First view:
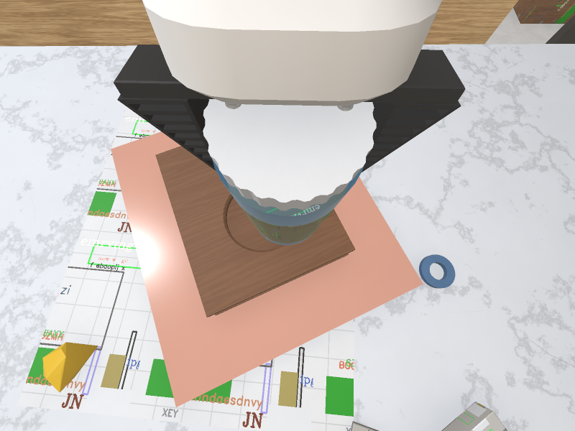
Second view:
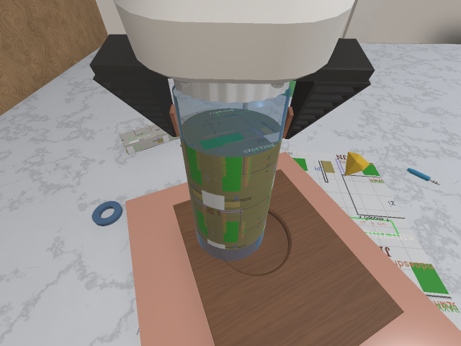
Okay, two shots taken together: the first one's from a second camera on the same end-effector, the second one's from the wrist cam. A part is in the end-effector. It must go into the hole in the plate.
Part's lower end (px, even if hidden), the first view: (286, 211)
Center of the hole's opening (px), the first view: (262, 213)
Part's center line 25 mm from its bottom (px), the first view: (286, 204)
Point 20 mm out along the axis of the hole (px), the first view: (260, 205)
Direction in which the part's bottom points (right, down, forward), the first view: [-0.01, 0.20, 0.98]
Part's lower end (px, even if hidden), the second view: (230, 229)
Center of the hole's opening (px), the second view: (252, 235)
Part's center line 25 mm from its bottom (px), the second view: (230, 213)
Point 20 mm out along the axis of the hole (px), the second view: (254, 225)
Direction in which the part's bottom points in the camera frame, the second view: [-0.01, 0.77, 0.64]
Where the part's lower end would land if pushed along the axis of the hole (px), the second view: (229, 234)
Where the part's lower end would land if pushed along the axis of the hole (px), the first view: (286, 214)
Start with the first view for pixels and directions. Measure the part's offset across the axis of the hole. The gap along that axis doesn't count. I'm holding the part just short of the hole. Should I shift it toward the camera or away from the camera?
I should shift it away from the camera.
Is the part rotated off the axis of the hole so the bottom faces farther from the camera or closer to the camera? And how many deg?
7° farther
